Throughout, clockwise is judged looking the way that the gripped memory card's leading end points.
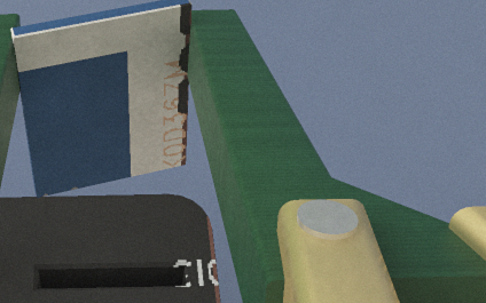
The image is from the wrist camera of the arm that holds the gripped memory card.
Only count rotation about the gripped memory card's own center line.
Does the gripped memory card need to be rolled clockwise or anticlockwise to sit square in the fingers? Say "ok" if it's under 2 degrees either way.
Clockwise
